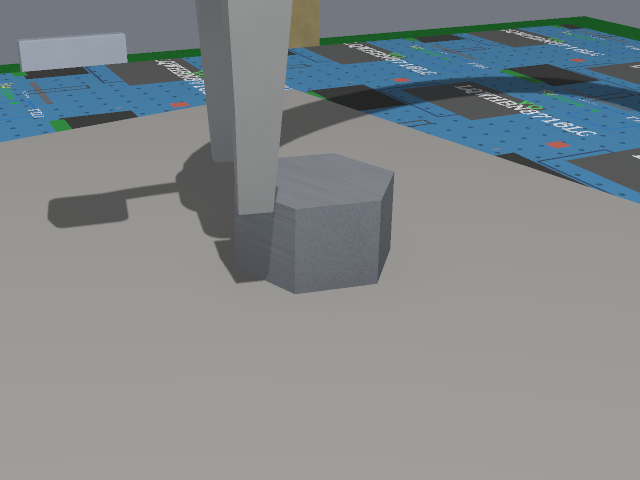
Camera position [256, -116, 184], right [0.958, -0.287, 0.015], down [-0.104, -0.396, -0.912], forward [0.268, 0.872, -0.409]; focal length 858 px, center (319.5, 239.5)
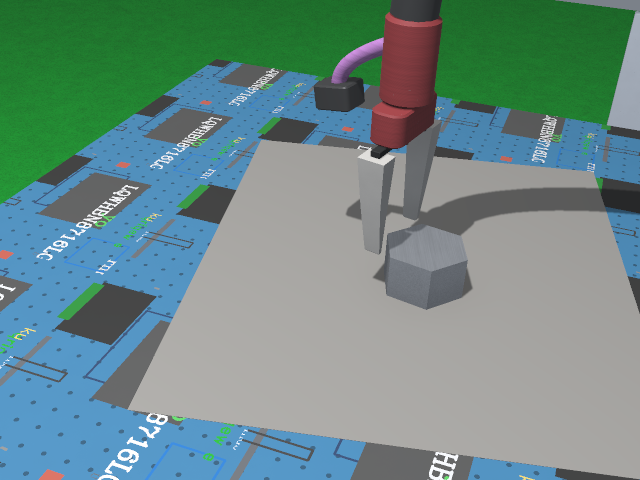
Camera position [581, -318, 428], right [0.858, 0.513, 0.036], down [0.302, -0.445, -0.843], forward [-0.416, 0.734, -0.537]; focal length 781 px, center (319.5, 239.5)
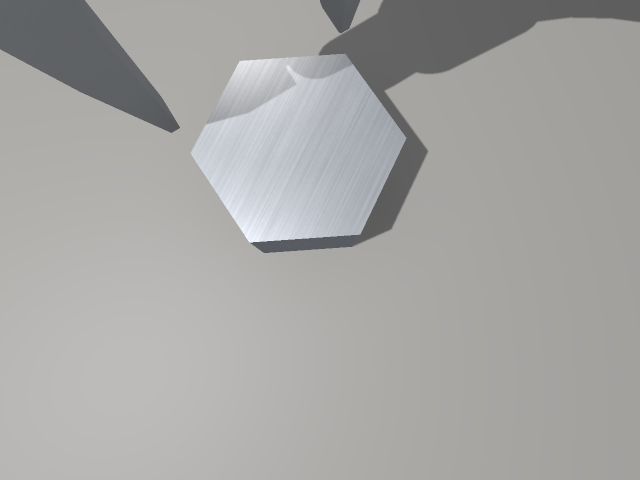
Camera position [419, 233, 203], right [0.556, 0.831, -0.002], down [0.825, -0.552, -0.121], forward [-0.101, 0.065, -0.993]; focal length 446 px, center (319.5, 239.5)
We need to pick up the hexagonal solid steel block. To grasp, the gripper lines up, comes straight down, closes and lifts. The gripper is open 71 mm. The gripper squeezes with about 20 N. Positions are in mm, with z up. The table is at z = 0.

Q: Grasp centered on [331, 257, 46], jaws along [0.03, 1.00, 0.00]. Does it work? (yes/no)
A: no
